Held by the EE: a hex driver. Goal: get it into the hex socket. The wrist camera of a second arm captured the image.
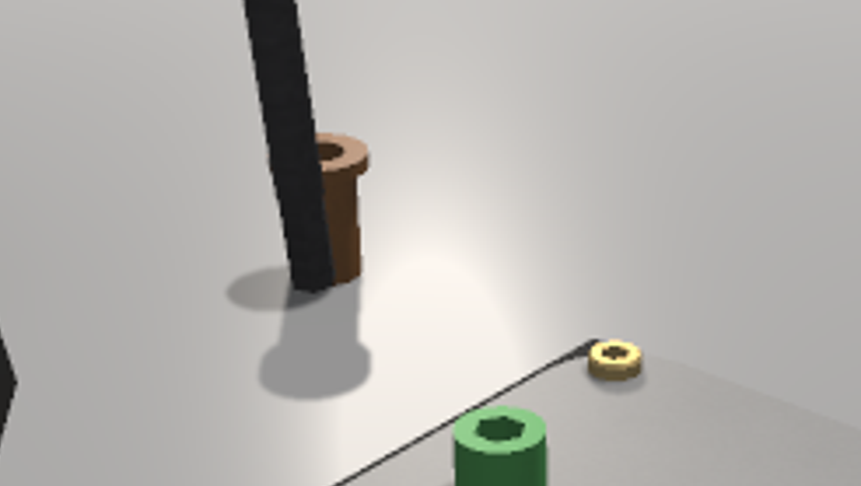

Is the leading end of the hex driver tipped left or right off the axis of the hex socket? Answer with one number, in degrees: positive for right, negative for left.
4

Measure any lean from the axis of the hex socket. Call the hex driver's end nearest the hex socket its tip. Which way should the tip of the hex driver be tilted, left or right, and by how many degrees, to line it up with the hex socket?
Left, 4 degrees

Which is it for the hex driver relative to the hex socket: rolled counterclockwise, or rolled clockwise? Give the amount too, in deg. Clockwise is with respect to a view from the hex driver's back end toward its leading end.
Unclear from this view: probably between 2° counterclockwise and 35° counterclockwise. I'd look again from closer, or from another side.

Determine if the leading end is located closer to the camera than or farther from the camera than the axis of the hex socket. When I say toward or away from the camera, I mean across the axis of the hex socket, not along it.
farther

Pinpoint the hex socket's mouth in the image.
(499, 429)

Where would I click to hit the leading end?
(314, 283)

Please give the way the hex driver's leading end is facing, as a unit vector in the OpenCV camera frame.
[0.05, 0.83, 0.55]

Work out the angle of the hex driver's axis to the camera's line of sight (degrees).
60°

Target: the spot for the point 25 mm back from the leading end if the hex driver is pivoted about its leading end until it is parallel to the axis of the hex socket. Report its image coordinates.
(297, 43)

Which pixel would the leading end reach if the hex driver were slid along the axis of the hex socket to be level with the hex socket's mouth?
(319, 347)

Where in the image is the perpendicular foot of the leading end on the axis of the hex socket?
(498, 361)
